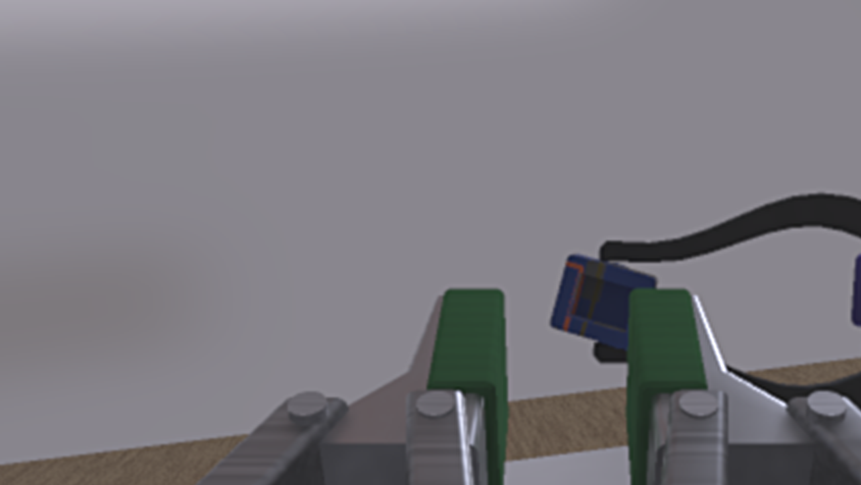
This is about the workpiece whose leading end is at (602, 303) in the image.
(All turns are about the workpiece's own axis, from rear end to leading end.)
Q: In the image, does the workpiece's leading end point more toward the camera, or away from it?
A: Toward

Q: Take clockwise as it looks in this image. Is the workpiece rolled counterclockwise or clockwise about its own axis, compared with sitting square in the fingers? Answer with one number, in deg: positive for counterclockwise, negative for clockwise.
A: -12
